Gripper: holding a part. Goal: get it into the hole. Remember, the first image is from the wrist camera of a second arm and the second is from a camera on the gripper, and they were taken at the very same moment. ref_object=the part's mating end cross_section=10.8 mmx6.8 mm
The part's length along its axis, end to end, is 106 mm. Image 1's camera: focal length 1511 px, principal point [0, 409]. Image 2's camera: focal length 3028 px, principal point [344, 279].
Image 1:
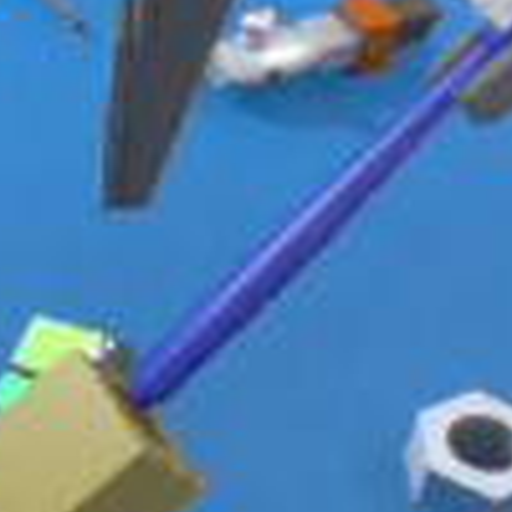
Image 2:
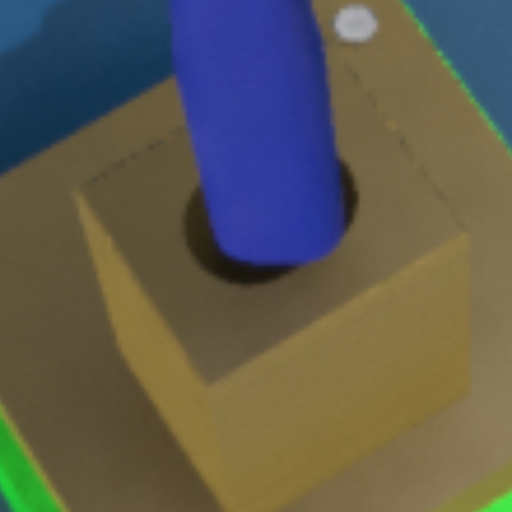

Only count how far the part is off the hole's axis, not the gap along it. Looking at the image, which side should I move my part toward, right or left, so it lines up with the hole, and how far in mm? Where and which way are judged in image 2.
Left, 0.6 mm
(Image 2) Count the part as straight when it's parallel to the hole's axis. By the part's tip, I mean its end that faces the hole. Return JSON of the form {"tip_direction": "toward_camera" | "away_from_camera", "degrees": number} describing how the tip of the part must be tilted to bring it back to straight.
{"tip_direction": "toward_camera", "degrees": 4}
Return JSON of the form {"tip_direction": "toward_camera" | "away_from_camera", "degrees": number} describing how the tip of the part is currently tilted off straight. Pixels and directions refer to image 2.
{"tip_direction": "away_from_camera", "degrees": 4}
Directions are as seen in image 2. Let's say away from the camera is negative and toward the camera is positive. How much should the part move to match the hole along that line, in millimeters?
-3.4 mm
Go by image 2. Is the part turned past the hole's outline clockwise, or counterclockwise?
clockwise
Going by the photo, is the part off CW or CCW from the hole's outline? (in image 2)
It's off 34° CW.
